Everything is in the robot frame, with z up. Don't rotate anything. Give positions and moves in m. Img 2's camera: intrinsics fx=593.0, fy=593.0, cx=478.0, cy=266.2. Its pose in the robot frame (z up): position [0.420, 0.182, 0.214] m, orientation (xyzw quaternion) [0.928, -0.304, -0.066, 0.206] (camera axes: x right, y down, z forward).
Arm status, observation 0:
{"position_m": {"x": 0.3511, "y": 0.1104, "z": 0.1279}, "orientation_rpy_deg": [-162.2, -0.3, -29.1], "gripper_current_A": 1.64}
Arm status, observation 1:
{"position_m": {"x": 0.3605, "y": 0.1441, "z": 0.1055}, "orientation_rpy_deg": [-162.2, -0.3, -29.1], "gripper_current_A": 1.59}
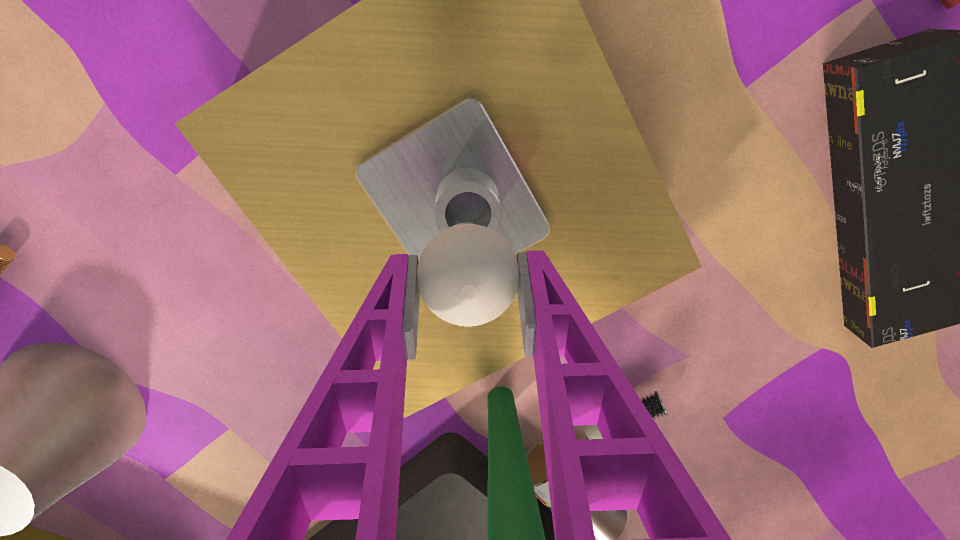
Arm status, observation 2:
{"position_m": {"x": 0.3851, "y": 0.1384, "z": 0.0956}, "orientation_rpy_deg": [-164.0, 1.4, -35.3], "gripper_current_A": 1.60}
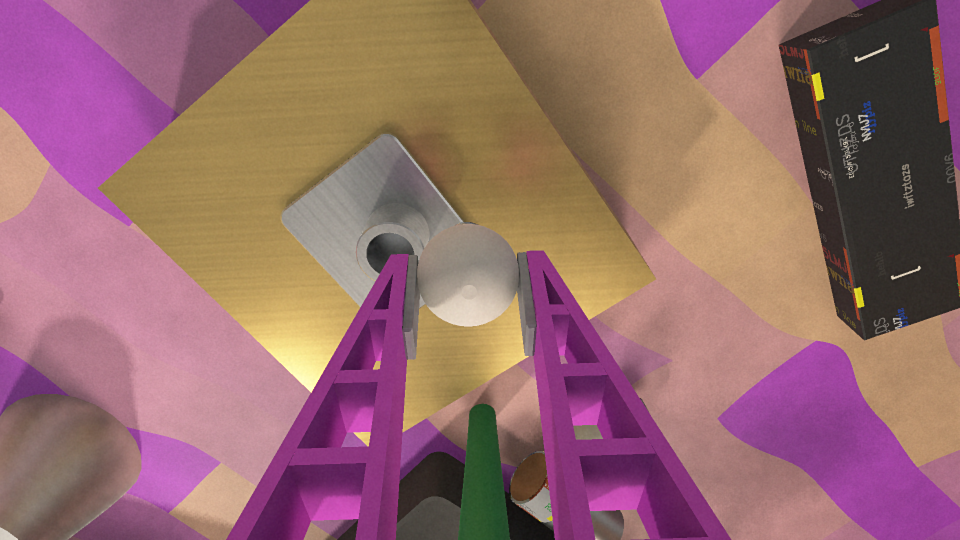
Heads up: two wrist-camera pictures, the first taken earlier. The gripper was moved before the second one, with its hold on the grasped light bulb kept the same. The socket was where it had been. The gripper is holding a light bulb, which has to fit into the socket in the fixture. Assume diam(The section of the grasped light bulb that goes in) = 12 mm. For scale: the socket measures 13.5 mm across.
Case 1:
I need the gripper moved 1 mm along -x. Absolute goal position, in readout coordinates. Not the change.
{"x": 0.3841, "y": 0.1384, "z": 0.0956}
